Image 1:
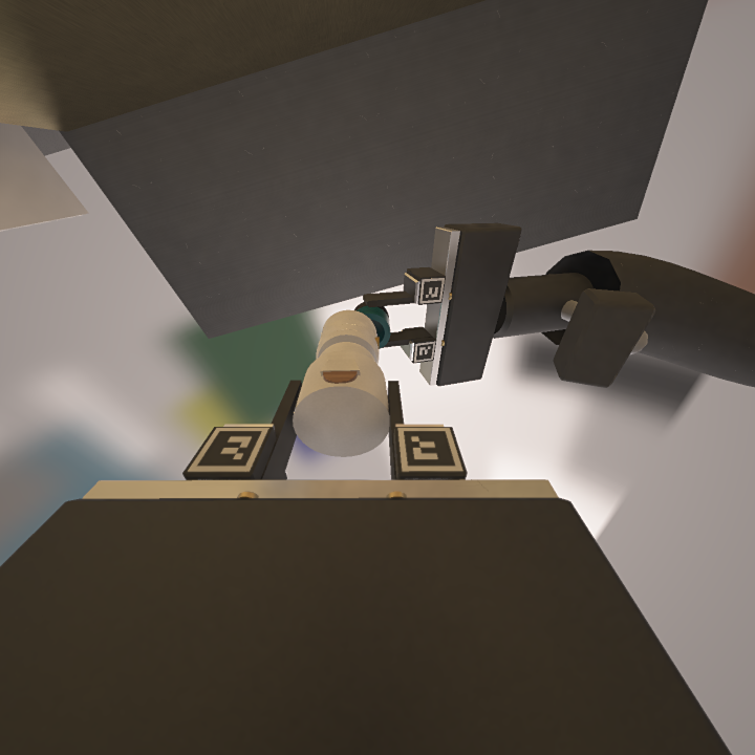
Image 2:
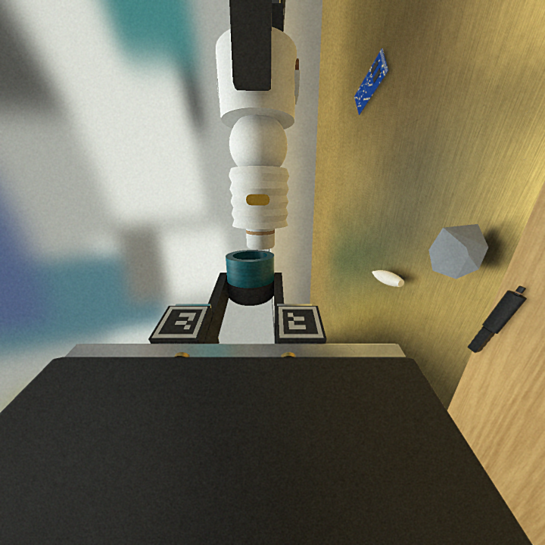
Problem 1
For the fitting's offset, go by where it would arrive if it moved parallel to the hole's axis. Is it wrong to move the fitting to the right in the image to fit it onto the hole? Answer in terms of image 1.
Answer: No

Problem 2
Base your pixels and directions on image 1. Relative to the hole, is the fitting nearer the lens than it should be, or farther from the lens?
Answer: Nearer

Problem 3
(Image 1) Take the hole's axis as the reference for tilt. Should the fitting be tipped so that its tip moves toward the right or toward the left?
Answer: Its tip should move toward the right.

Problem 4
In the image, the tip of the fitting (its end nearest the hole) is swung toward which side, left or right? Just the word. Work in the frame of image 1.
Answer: left
